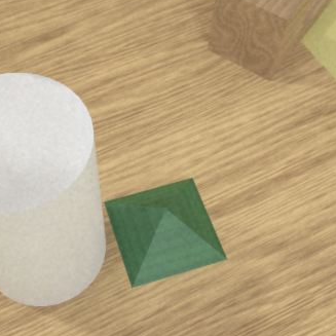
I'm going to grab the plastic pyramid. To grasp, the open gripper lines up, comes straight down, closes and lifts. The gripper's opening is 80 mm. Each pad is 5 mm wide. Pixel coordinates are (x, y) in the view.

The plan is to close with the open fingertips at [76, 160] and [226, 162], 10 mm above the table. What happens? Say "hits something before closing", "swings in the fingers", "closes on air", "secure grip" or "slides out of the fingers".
closes on air
